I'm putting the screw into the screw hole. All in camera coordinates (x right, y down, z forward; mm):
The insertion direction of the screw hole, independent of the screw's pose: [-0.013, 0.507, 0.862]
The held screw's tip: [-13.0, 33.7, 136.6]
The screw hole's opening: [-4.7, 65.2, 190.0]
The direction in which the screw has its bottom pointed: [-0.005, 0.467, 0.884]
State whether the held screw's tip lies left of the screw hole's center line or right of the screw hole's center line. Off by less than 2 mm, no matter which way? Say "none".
left
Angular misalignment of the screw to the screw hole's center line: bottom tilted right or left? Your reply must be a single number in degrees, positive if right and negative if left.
0.5
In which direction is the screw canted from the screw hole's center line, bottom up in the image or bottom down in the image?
up
